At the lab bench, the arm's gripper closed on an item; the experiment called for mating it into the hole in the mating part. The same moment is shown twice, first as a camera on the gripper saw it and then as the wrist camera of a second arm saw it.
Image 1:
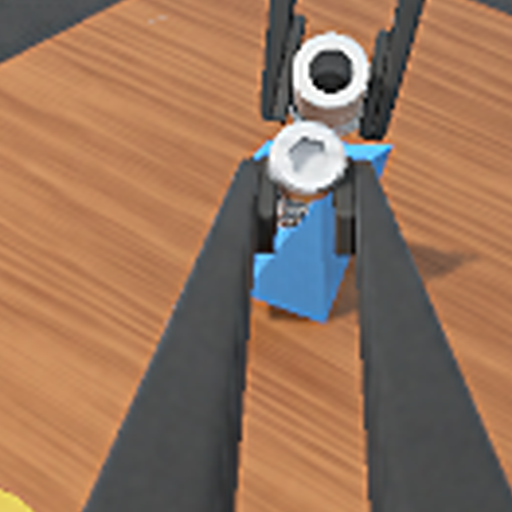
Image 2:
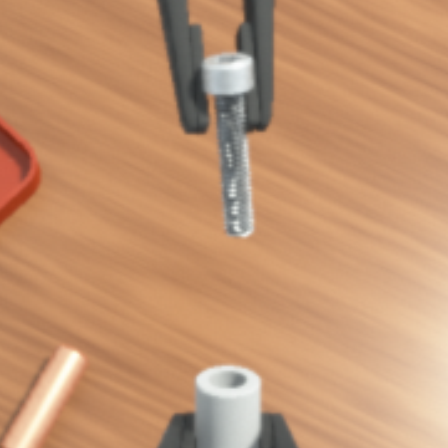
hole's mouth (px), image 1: [331, 70]
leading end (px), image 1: [285, 210]
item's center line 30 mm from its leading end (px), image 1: [306, 163]
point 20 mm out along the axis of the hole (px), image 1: [334, 44]
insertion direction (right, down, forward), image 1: [0.01, 0.12, 0.99]
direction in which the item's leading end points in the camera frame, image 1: [-0.09, 0.22, 0.97]
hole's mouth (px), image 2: [227, 379]
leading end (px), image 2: [239, 231]
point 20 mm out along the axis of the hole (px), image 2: [227, 278]
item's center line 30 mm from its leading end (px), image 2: [227, 78]
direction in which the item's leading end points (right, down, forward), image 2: [0.08, 0.80, 0.59]
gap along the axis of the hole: 21 mm
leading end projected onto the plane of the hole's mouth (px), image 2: [238, 325]
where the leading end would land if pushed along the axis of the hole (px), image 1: [286, 222]
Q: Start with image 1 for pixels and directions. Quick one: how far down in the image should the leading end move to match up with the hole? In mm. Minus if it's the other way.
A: -25
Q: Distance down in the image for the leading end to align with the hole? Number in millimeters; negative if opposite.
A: -25
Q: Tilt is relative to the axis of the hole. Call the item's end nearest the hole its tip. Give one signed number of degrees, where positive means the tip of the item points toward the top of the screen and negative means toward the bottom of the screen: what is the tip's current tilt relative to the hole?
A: -6
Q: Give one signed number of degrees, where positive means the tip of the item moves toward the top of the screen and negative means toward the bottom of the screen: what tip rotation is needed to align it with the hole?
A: 6
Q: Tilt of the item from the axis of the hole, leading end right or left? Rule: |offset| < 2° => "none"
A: left
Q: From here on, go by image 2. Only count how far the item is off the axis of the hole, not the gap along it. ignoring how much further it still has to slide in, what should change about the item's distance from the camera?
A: make it closer
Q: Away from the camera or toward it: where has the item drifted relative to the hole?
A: Away from it
